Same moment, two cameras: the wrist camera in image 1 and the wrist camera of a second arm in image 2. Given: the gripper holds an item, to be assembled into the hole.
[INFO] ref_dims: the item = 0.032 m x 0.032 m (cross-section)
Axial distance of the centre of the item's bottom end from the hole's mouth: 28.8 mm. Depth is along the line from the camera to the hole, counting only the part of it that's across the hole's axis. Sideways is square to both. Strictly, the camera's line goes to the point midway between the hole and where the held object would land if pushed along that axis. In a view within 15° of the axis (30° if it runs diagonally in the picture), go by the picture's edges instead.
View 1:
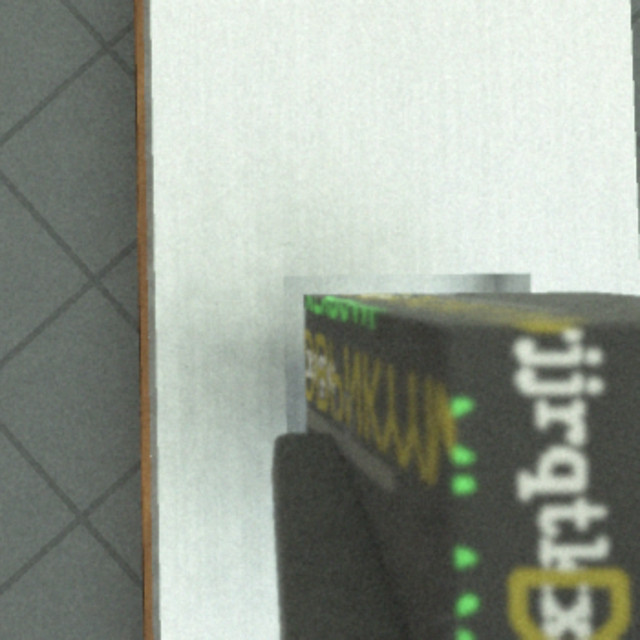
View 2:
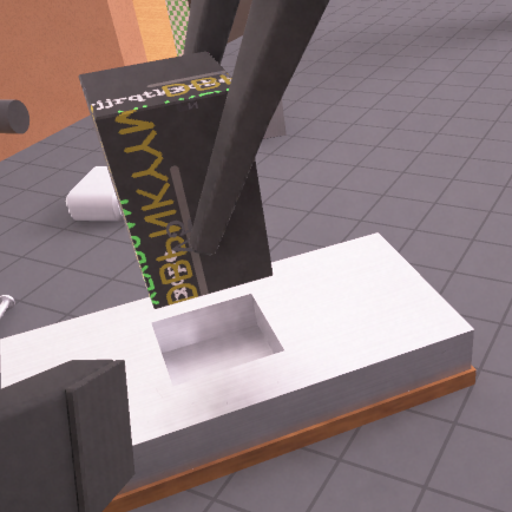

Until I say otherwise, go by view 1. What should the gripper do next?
Move the item 2.2 mm toward the top of the picture and 3.7 mm away from the viewer. Then push it straight in.
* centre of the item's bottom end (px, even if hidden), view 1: (451, 438)
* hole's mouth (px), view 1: (410, 398)
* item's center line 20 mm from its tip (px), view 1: (522, 475)
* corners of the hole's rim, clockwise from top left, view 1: (283, 275), (530, 273), (538, 523), (288, 525)
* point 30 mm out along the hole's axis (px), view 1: (494, 435)
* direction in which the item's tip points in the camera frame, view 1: [0.03, 0.04, 1.00]
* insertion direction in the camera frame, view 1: [0.01, 0.05, 1.00]
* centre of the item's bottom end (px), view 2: (200, 263)
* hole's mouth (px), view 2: (215, 336)
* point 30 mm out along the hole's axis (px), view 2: (194, 252)
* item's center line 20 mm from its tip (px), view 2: (184, 197)
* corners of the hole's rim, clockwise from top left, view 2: (151, 322), (251, 293), (284, 350), (173, 386)
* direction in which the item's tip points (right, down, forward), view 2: [0.06, 0.75, 0.65]
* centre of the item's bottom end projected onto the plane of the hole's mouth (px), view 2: (220, 343)
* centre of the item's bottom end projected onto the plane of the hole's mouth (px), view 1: (379, 402)
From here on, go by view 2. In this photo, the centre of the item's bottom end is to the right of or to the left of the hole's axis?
right
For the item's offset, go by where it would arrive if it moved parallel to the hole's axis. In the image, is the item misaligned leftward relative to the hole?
No
